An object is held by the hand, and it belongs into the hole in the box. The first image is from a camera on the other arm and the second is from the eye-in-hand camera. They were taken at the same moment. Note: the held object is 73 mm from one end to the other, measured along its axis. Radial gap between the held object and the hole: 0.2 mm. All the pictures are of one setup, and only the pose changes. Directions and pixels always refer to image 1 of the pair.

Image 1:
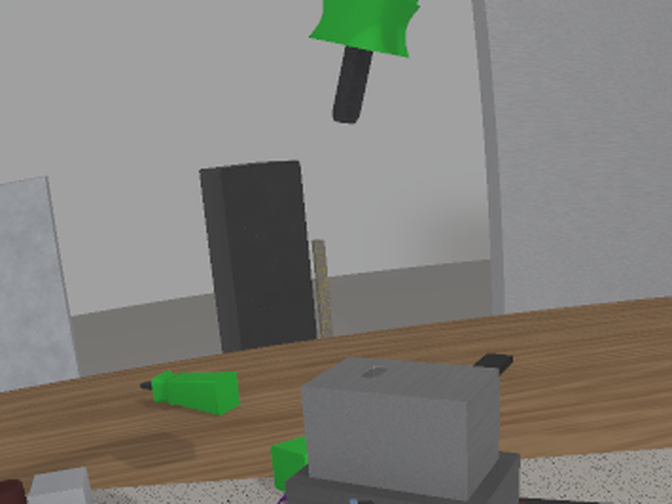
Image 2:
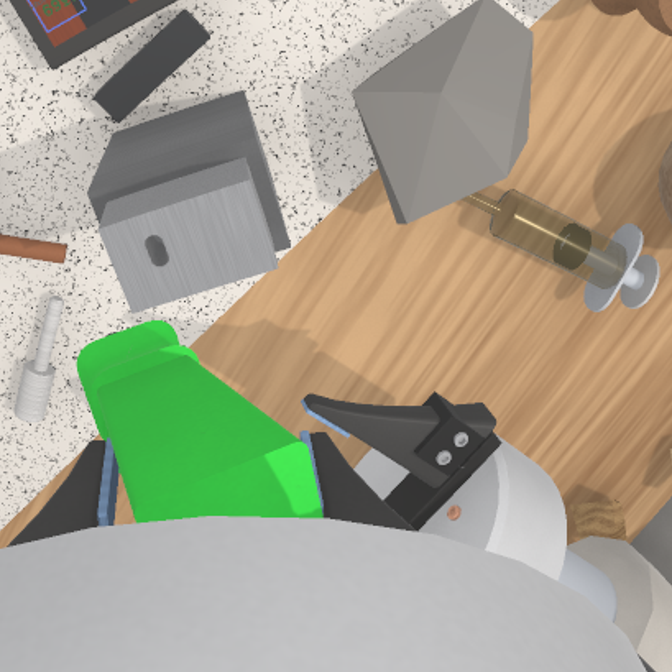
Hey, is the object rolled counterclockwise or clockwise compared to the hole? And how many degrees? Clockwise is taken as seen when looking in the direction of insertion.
5° clockwise
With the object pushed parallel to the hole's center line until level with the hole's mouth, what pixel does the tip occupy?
[365, 366]

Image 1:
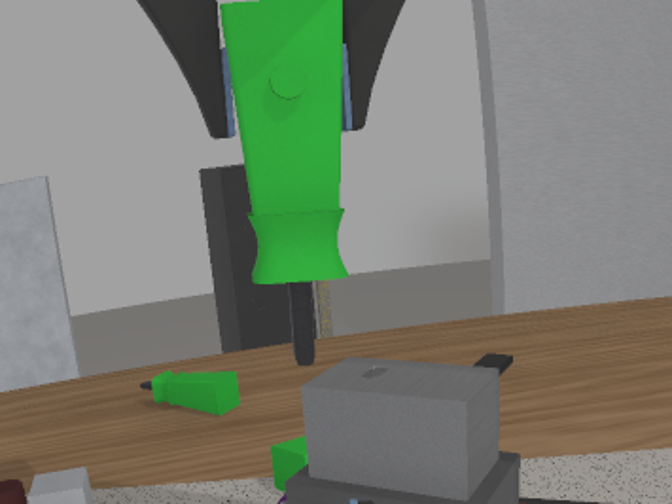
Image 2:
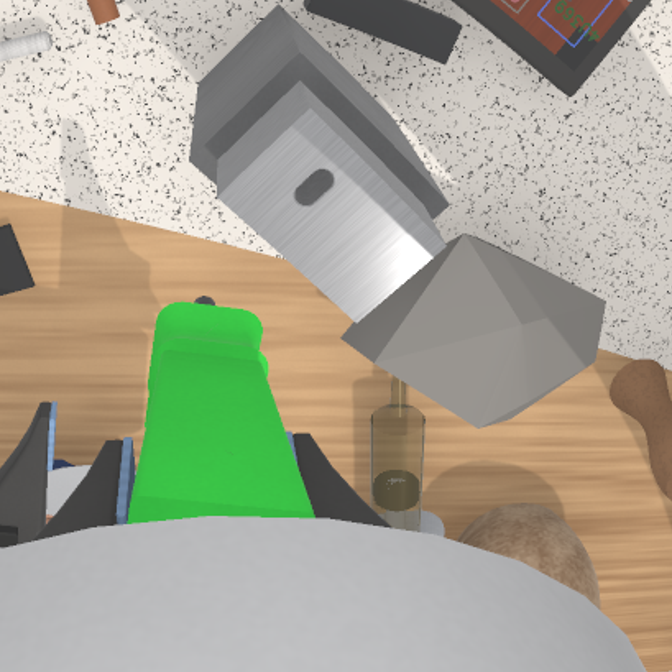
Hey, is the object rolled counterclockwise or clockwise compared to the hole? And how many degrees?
35° counterclockwise
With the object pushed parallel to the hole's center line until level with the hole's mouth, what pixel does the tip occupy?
[309, 413]

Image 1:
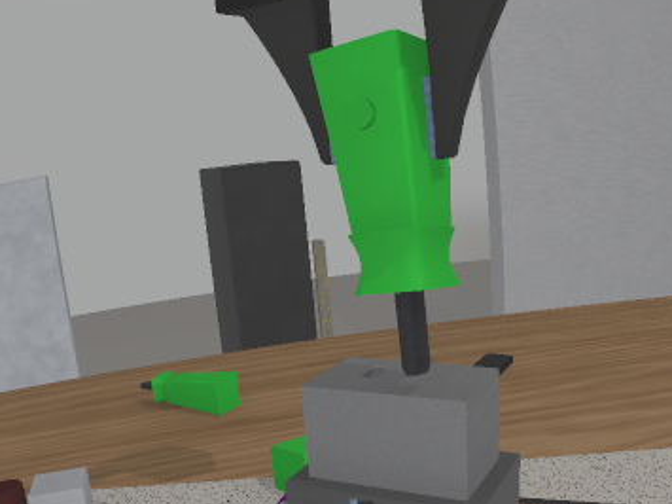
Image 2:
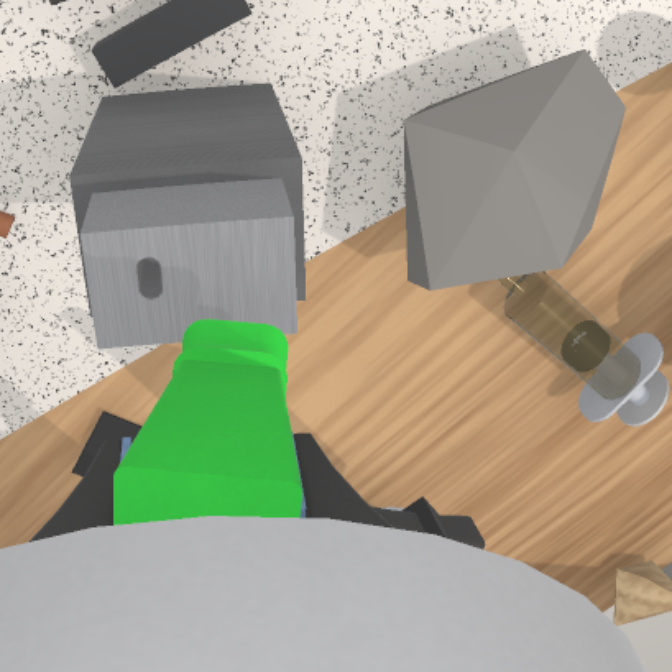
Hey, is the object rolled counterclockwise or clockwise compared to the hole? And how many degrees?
7° clockwise
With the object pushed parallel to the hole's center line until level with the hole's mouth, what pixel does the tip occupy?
[418, 393]

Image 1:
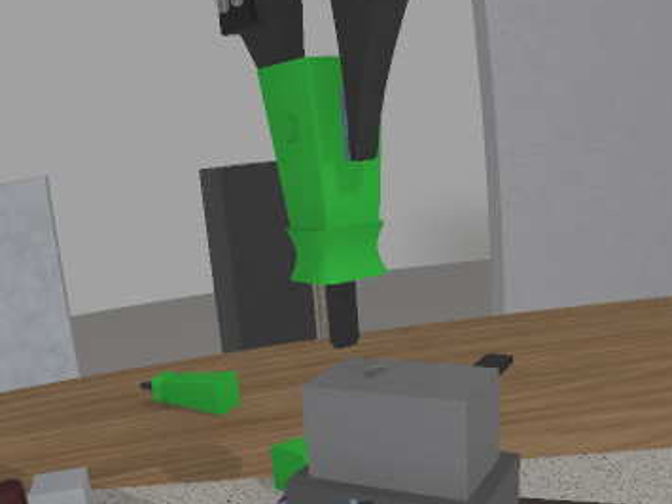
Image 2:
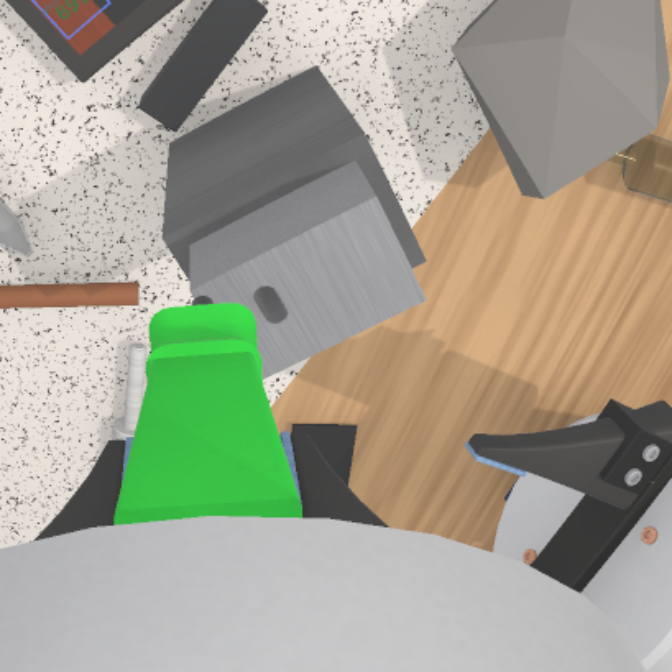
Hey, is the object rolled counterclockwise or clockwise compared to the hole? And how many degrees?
25° clockwise
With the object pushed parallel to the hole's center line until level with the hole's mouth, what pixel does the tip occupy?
[346, 360]
